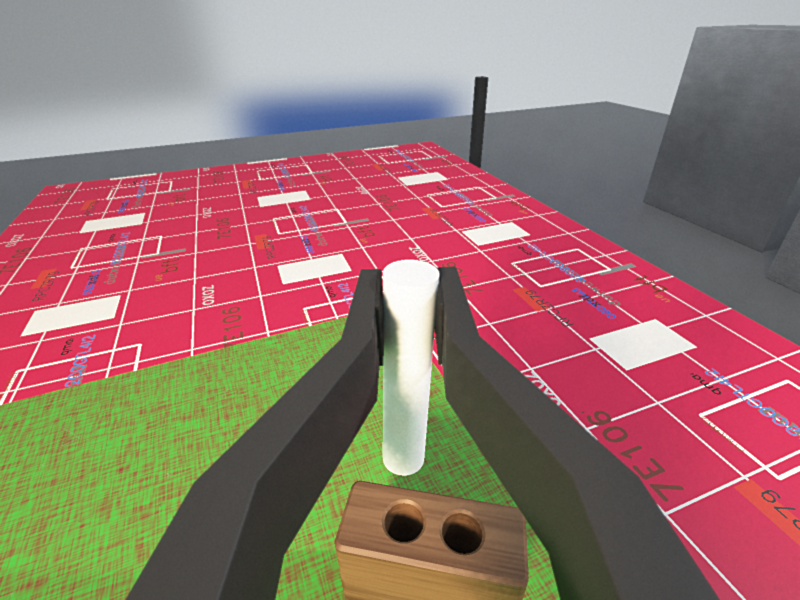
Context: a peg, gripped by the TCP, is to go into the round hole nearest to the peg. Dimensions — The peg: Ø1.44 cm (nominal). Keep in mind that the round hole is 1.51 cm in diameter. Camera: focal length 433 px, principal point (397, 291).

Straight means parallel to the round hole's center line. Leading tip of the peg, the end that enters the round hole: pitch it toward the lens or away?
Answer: Away
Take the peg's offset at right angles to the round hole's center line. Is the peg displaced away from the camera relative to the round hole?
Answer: Yes
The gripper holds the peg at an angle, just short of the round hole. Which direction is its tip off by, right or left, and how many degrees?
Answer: Left, 2 degrees
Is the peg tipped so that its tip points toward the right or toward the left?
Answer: Its tip points toward the left.
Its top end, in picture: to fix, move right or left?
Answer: left
